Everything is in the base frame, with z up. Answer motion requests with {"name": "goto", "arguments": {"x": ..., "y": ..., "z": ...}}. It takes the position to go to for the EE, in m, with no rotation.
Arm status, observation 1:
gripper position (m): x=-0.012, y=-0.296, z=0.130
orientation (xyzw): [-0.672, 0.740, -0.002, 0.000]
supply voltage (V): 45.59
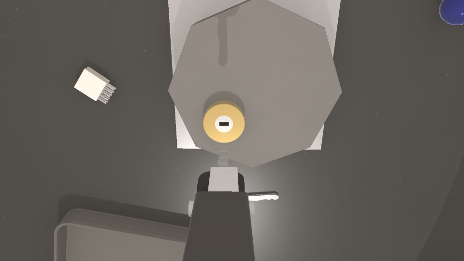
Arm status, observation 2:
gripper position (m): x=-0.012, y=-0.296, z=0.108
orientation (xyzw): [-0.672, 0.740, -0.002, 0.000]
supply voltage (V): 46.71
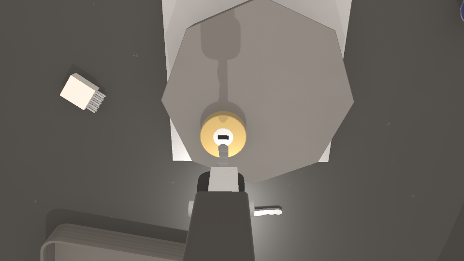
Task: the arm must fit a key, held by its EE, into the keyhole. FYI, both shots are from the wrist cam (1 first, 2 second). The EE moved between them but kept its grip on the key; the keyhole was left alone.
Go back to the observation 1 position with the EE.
{"name": "goto", "arguments": {"x": -0.012, "y": -0.296, "z": 0.130}}
